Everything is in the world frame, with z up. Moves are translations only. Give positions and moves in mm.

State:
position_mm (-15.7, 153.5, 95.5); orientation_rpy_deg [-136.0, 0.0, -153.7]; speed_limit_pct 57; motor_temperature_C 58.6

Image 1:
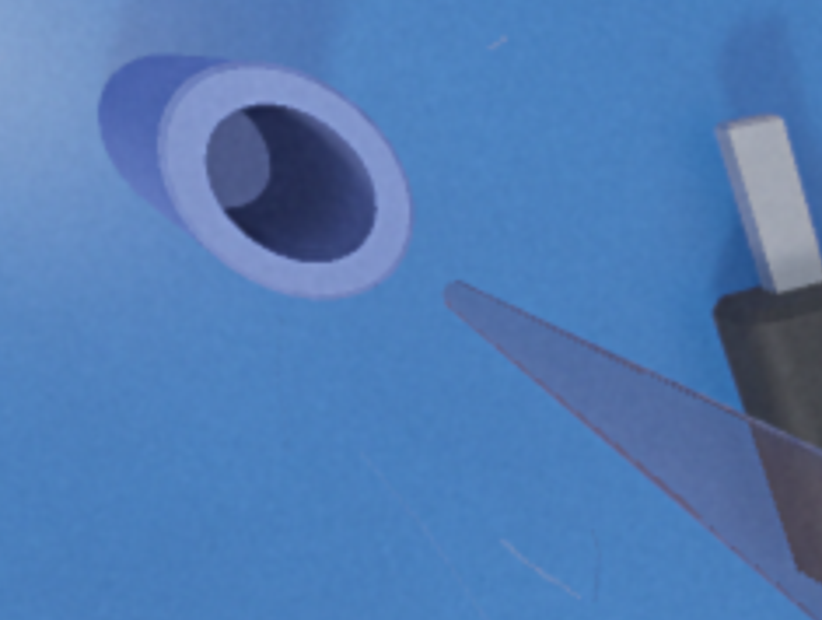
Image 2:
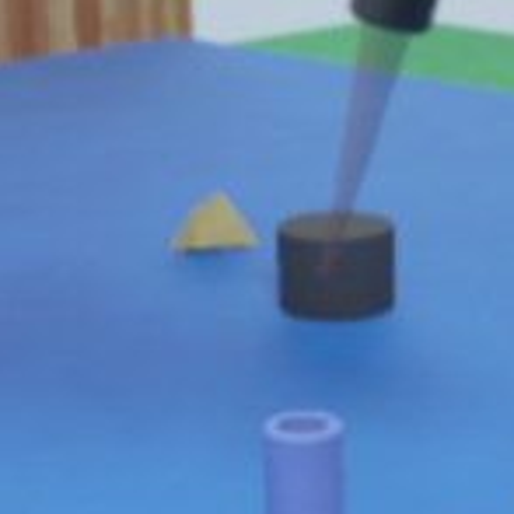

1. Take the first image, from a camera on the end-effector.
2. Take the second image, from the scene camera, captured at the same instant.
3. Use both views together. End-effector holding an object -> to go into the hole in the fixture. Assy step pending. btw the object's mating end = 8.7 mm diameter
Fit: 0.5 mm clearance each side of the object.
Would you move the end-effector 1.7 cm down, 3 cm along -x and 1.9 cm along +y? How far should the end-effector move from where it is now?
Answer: (-30.0, 19.0, -17.0)
